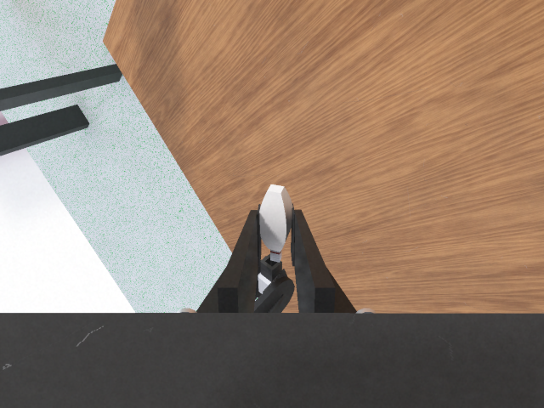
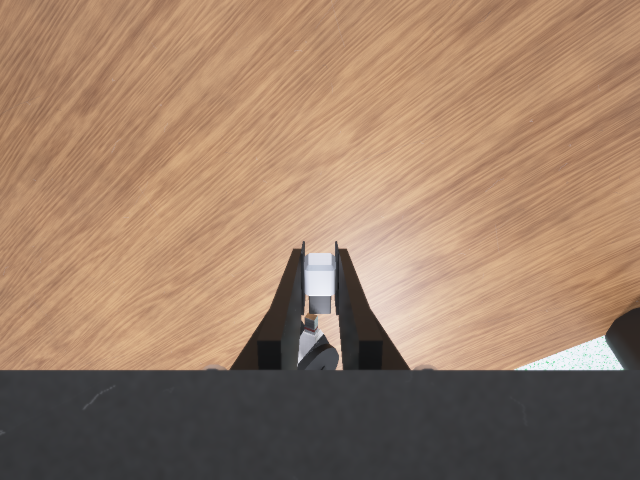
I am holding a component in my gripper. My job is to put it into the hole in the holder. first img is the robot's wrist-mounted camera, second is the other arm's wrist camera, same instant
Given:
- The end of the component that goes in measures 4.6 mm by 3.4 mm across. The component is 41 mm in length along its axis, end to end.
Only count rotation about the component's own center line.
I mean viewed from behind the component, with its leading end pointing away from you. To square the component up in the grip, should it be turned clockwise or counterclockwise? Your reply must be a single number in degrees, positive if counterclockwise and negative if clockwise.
17.8
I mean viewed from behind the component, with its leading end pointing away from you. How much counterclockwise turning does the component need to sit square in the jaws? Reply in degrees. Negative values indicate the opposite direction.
17.8
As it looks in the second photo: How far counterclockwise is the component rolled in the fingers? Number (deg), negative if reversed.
17.8
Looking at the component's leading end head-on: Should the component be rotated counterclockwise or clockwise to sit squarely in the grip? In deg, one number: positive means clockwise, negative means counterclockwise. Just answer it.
17.8
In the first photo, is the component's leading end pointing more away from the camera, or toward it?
Away
